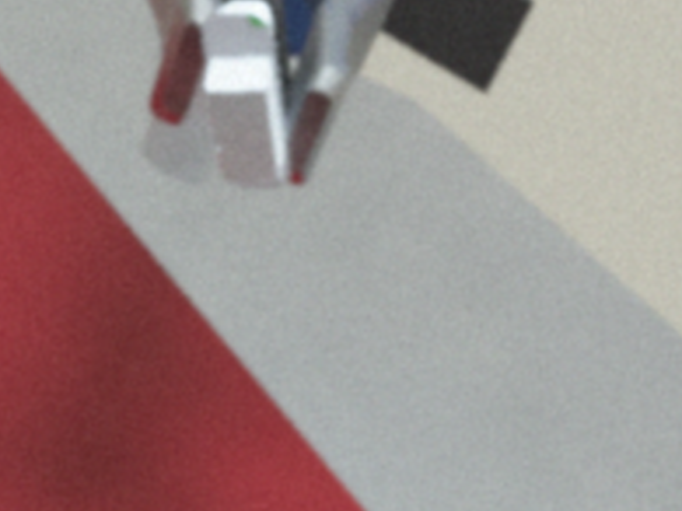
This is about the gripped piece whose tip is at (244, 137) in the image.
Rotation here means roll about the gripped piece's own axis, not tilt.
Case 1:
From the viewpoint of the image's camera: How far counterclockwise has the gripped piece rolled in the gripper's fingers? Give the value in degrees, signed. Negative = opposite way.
29
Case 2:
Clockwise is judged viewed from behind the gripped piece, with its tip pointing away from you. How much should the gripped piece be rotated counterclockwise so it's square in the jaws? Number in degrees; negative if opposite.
29
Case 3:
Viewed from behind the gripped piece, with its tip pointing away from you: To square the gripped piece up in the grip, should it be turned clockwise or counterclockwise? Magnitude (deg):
29° counterclockwise
